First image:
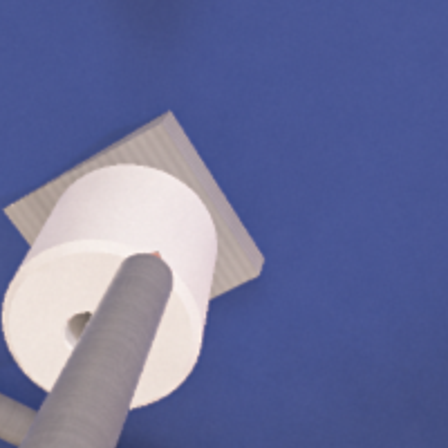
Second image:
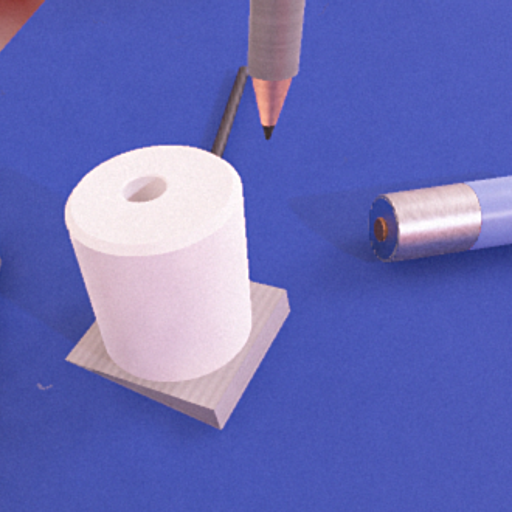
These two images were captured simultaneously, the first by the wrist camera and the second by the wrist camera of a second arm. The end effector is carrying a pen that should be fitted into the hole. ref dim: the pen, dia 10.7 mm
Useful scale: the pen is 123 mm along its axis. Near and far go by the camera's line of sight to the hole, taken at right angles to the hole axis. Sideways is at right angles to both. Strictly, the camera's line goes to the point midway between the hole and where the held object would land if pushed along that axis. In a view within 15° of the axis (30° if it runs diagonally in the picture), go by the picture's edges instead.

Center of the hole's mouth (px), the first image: (89, 335)
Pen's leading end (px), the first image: (156, 253)
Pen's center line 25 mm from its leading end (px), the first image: (135, 299)
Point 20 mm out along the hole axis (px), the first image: (70, 386)
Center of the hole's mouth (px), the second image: (143, 187)
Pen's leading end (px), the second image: (267, 139)
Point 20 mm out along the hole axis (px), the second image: (128, 111)
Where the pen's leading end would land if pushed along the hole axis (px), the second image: (269, 175)
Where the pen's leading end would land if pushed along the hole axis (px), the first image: (162, 233)
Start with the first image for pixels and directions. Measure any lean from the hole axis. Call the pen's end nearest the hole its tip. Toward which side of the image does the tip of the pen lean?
Right
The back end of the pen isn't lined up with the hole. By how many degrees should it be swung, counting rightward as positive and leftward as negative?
+3°
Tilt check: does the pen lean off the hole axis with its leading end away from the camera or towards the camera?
Away
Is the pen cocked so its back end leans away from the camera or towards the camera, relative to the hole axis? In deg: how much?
7° towards
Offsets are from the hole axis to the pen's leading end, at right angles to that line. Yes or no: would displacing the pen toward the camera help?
No
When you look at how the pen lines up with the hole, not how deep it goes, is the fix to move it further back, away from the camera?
Yes
